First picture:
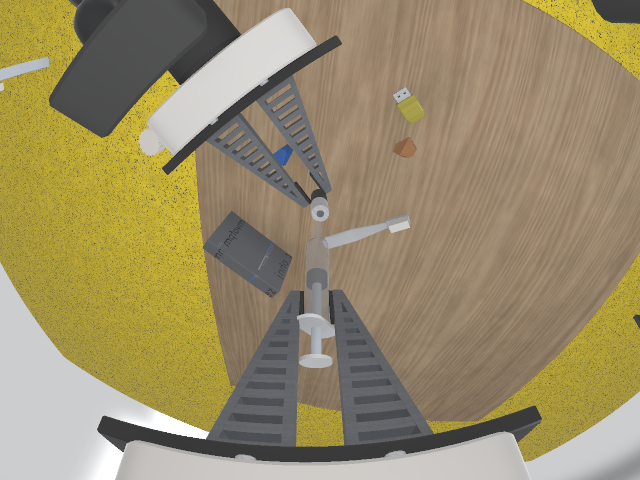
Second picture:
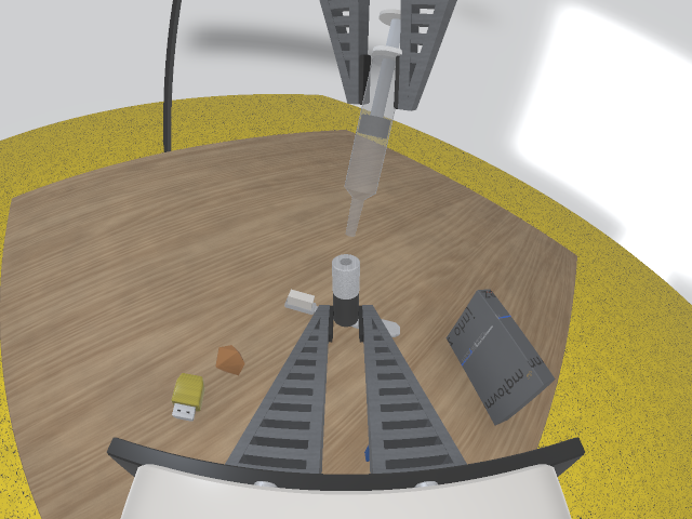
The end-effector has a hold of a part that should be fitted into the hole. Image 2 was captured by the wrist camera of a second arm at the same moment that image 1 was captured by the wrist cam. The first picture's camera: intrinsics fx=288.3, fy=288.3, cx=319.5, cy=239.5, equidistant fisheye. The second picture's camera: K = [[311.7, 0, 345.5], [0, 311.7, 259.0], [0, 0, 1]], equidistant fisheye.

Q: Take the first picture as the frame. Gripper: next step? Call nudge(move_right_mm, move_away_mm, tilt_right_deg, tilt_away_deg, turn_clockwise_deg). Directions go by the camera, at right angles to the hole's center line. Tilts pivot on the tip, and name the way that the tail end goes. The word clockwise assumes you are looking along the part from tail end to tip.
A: nudge(1.6, 0.0, 3, -18, 0)
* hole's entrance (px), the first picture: [320, 213]
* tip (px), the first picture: [317, 222]
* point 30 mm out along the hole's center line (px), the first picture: [322, 238]
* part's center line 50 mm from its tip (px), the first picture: [316, 304]
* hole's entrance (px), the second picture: [346, 261]
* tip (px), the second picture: [350, 235]
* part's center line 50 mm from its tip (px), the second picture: [382, 89]
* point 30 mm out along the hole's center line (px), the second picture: [346, 184]
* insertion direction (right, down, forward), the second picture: [0.00, 0.81, 0.58]
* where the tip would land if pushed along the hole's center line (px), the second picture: [349, 263]
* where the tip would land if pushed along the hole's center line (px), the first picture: [317, 214]
